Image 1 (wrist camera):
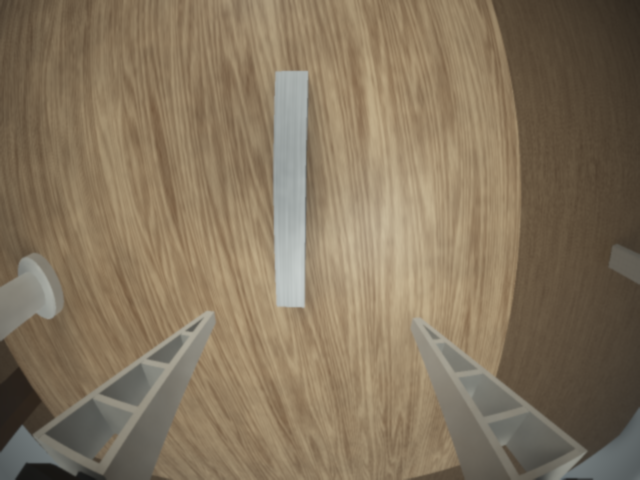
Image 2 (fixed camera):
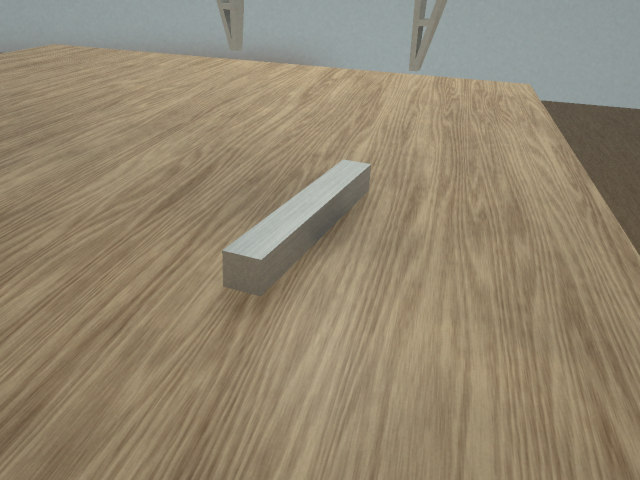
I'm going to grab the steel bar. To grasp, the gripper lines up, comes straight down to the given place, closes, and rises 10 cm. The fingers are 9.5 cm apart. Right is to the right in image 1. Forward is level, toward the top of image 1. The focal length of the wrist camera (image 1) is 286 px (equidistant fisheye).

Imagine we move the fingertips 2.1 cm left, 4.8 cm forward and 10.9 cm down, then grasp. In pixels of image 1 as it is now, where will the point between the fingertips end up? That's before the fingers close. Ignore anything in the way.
(288, 189)

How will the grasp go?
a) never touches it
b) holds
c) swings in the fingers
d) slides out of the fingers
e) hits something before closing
b

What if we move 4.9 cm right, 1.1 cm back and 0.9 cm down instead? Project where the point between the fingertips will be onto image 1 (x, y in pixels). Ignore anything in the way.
(406, 328)

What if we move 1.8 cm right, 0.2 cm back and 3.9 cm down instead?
(344, 290)
